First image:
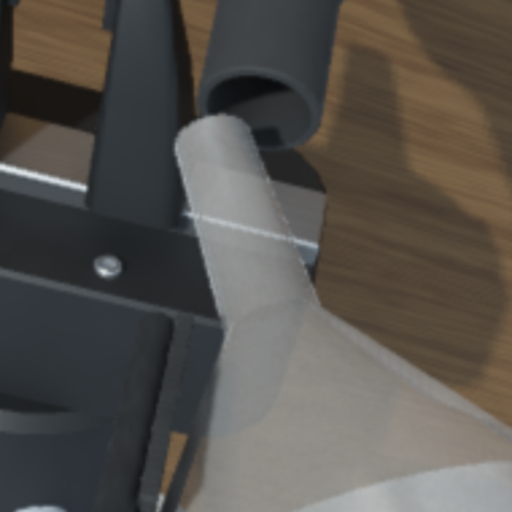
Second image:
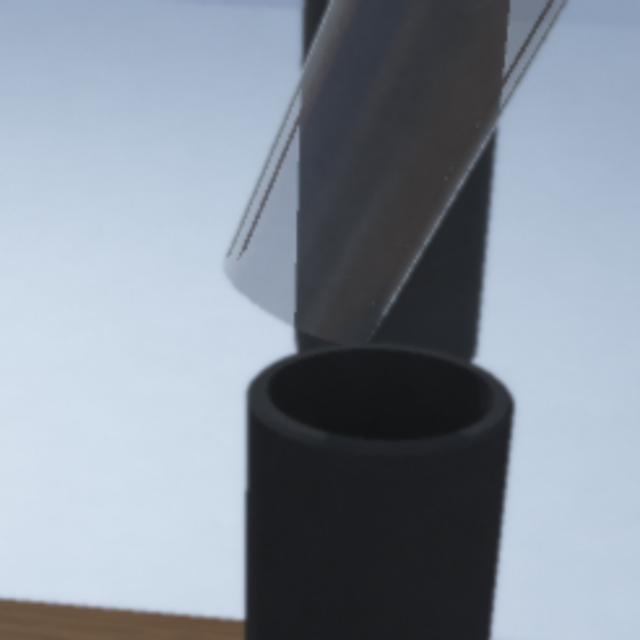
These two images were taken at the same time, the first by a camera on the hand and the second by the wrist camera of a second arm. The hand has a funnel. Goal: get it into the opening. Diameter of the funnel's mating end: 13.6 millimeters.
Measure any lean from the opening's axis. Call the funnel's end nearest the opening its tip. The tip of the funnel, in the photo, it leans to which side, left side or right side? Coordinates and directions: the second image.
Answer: left

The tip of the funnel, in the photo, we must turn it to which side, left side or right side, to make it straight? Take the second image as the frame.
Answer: right

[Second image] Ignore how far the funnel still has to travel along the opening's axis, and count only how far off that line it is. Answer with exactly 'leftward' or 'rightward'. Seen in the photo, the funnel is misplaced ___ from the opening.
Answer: leftward

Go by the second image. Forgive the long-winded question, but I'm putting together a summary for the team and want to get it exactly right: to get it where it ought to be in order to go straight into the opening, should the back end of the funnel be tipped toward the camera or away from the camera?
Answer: Toward

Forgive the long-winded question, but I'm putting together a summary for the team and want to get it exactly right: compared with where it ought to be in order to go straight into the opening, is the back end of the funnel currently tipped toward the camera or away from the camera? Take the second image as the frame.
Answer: Away

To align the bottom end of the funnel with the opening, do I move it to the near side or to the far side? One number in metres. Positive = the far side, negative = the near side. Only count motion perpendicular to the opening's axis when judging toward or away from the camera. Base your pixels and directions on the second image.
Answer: 0.0006
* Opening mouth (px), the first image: [259, 112]
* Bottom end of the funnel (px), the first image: [212, 139]
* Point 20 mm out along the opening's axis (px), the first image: [238, 222]
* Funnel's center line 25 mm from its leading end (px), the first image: [260, 284]
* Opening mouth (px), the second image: [380, 391]
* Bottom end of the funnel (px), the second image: [297, 299]
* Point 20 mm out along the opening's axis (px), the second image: [397, 89]
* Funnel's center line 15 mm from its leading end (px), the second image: [403, 87]
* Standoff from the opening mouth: 0.0065 m
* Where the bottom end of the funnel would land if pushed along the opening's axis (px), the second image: [295, 392]
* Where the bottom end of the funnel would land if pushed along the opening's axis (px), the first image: [219, 104]

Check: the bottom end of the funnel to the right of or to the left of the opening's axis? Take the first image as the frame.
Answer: Left

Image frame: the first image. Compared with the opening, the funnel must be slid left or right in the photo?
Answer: Right
